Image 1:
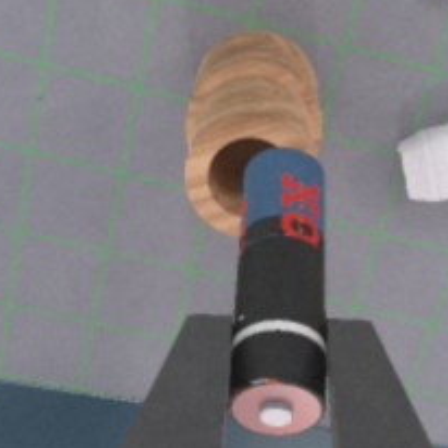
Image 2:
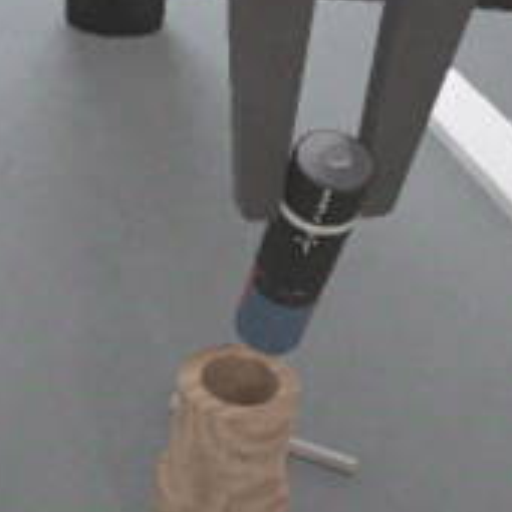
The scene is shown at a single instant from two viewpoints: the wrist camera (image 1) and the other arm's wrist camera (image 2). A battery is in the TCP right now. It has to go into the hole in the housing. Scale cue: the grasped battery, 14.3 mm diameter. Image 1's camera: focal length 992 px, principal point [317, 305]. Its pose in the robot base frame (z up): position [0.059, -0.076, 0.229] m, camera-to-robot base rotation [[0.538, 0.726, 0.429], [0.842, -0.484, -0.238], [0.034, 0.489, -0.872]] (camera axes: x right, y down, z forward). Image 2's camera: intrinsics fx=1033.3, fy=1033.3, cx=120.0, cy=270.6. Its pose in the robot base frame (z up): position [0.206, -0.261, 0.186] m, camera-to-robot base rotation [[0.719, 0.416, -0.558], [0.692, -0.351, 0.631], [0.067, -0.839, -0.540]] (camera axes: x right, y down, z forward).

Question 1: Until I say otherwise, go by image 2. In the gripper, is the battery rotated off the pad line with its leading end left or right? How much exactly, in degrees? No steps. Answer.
right, 1°
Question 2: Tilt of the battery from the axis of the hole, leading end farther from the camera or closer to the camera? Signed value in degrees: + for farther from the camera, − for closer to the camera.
19
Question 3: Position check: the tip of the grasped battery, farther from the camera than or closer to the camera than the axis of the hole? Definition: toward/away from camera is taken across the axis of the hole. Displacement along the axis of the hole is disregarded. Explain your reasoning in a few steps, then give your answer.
Image 2: leading end at [268, 326], hole at [239, 380]
Image 1: leading end at [284, 176], hole at [251, 179]
Let g be the gap along the axis, d the offset away from image 2's camera, and s the offset to the right in image 2
s ≈ 3.9 mm
In image 2 it looks 11.7 mm out along the axis: 0.79 g + 0.61 d - 0.01 s = 11.7
In image 1 it looks -0.8 mm out along the axis: 0.38 g - 0.87 d + 0.32 s = -0.8
Solving: g = 9.8 mm, d = 6.6 mm
Answer: farther
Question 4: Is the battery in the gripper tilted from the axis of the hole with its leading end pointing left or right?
left
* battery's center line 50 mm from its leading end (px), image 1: [276, 410]
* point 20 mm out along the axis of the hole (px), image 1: [248, 223]
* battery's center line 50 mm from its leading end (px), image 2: [335, 159]
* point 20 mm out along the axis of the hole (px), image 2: [252, 299]
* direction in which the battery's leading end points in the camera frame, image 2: [-0.11, 0.60, 0.79]
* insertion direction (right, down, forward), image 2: [-0.07, 0.84, 0.54]
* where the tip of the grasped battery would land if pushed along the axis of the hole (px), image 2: [261, 364]
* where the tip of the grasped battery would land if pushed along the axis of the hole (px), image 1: [284, 157]
